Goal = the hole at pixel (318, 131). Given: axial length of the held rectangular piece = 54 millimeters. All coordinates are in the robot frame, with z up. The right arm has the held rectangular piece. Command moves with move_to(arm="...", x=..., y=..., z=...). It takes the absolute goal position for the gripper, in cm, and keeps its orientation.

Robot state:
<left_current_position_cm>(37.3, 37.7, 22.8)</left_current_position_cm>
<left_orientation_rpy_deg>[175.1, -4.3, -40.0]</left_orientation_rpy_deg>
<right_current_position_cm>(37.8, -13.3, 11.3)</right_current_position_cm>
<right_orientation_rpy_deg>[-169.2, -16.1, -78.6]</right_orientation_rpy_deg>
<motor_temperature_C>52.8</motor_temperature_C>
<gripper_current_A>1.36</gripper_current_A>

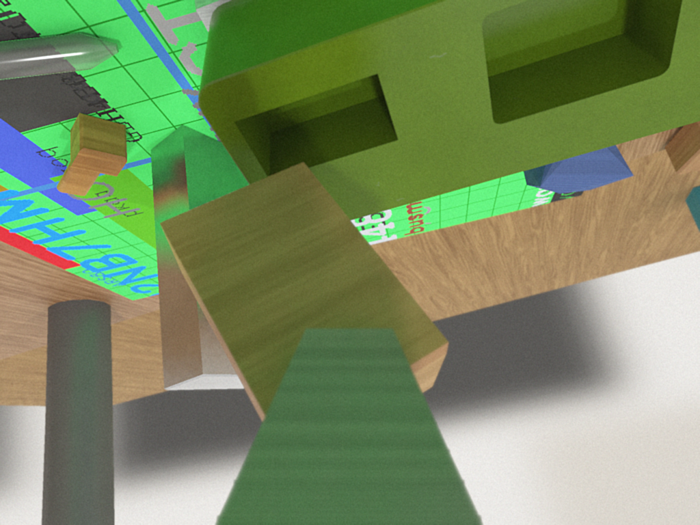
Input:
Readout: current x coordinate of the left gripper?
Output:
37.3
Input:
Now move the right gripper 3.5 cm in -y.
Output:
move_to(arm="right", x=37.8, y=-16.8, z=11.3)
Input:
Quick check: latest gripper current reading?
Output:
1.36 A
